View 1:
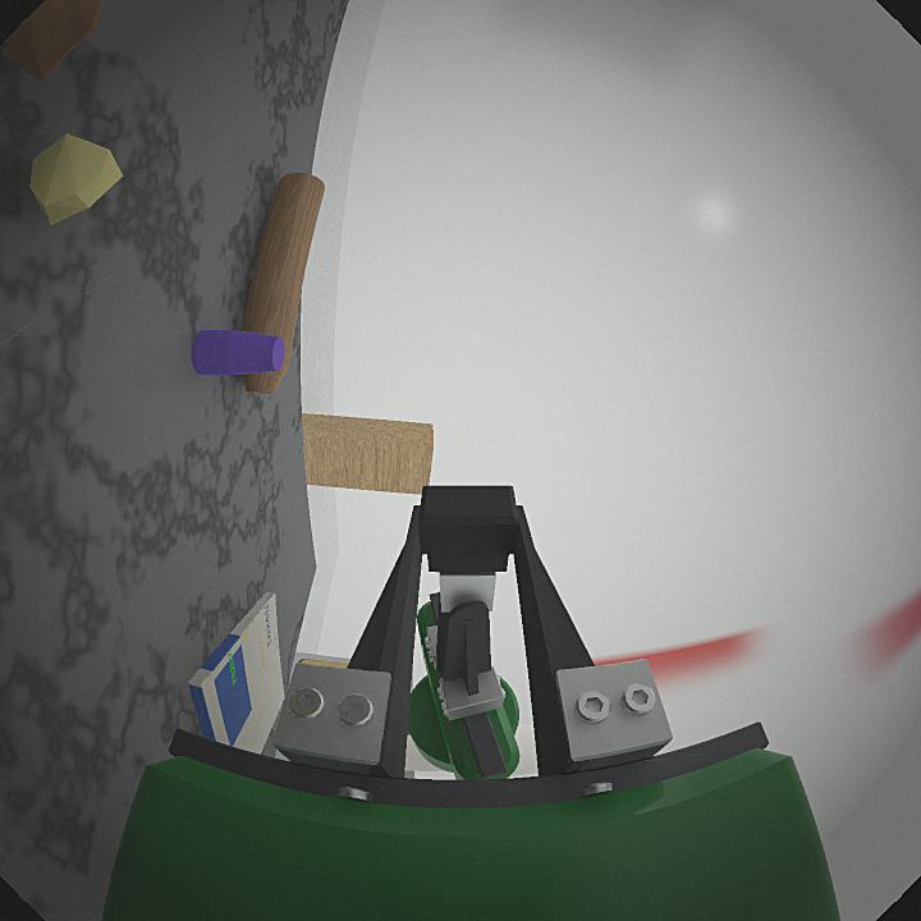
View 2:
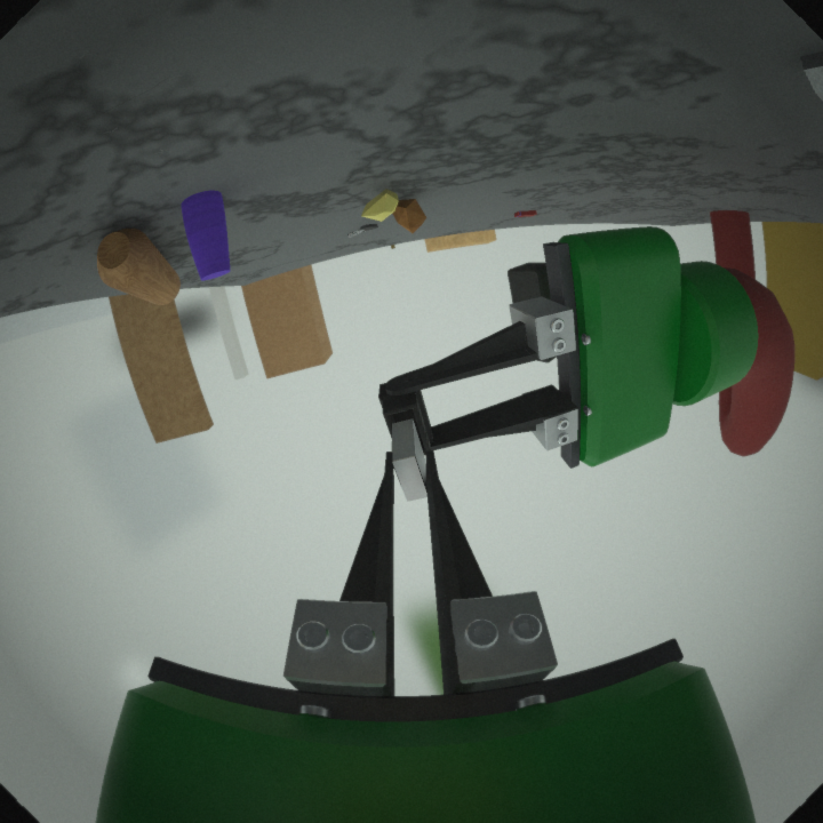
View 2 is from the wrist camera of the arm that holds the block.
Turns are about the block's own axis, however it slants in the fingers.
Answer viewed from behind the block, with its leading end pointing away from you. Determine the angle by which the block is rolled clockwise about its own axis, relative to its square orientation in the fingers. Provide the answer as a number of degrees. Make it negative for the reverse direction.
-14.8

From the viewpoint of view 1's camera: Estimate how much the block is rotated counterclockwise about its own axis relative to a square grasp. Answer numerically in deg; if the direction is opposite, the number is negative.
-14.8

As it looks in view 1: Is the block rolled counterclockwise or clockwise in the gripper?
clockwise

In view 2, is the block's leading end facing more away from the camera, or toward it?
away

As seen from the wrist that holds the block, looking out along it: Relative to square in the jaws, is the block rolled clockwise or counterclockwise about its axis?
counterclockwise
